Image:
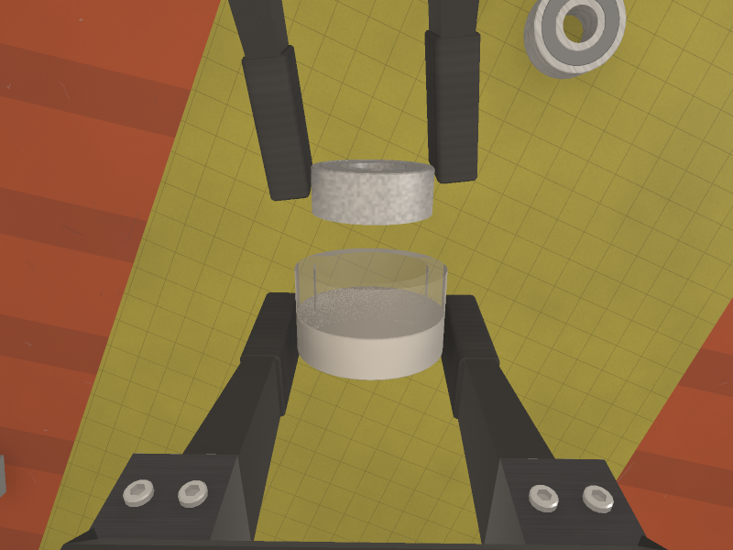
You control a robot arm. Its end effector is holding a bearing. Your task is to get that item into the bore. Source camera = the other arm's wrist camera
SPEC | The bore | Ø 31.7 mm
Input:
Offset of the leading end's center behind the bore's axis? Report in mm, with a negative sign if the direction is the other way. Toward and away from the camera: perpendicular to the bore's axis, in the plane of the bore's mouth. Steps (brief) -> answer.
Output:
Leading end at (372, 211), bore at (371, 265)
Gap along the axis ≈ 15.6 mm
Pushed straight in, it lands at (371, 269)
Its miss has a component of 3.1 px toward the viewer
Scale that way ≈ 1.0 px/mm
Offset = 3.1 / 1.0 = 3.1 mm
Answer: -3.1

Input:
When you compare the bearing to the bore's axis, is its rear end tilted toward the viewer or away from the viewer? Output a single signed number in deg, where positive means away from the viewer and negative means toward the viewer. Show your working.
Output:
If it were straight, the bearing would be seen about 81° from end-on
It's seen about 78° from end-on
Its rear end leans 81 - 78 = 3° toward the viewer, so its leading end points away from the viewer
Answer: -3
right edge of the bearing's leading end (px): (431, 212)
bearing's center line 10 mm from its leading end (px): (372, 172)
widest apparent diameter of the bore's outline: 115 px
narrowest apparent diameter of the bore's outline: 31 px
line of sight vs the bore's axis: 74 deg
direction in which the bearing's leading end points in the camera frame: [-0.01, 0.94, 0.34]
